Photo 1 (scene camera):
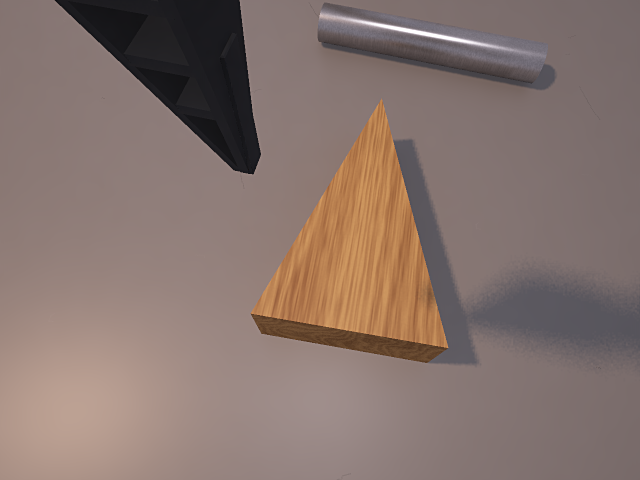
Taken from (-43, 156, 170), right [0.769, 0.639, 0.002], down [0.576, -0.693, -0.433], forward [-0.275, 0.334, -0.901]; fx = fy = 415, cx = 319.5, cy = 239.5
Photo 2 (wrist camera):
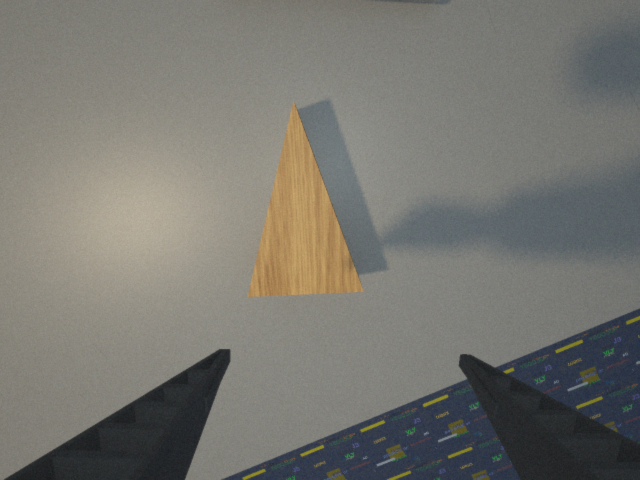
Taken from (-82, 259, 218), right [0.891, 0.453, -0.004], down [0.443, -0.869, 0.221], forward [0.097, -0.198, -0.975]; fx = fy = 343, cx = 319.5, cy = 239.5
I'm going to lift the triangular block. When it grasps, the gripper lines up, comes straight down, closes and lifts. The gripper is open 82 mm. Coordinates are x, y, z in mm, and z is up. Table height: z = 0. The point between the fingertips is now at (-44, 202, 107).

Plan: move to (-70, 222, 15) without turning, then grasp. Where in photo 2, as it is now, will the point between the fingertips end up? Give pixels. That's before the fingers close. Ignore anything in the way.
(312, 227)

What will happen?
It's held firmly, and lifts cleanly.
